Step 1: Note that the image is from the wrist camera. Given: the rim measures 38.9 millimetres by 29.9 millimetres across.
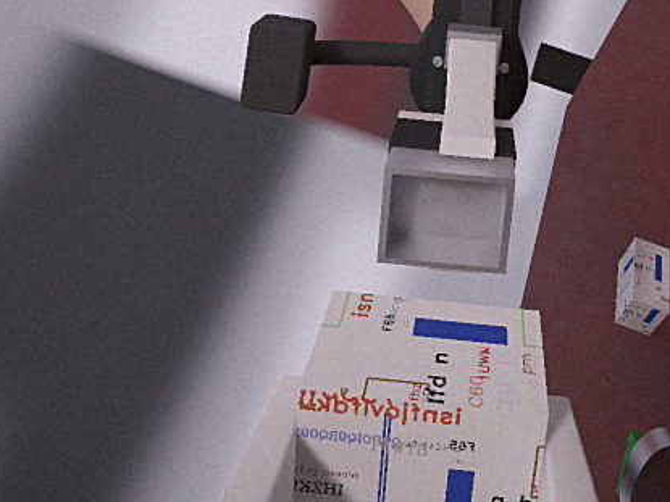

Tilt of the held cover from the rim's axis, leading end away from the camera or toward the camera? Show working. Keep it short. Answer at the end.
If it were straight, the held cover would be seen about 39° from end-on
It's seen about 45° from end-on
Its back end leans 45 - 39 = 6° away from the camera, so its leading end points toward the camera
Answer: Toward
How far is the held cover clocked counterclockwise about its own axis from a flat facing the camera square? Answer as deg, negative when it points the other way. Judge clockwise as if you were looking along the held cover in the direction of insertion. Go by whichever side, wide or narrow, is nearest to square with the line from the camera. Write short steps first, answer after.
Across its leading end, its midline runs from [330, 358] to [530, 378]
Square to the camera, that would run from [330, 356] to [529, 380]
So it's rolled about 1° counterclockwise
Answer: 1
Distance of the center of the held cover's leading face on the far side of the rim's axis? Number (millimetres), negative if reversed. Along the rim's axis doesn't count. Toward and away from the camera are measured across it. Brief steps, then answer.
Leading end at [429, 368], rim at [445, 221]
Gap along the axis ≈ 53.5 mm
Pushed straight on, it lands at [444, 232]
Its miss has a component of 11.8 px away from the camera
Scale that way ≈ 3.19 px/mm
Offset = 11.8 / 3.19 = 3.7 mm
Answer: 3.7
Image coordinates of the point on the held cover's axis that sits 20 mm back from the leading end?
[418, 460]
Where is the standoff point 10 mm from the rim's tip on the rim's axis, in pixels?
[443, 239]
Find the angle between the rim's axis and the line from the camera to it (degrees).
29 degrees
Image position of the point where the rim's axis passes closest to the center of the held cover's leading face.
[432, 352]
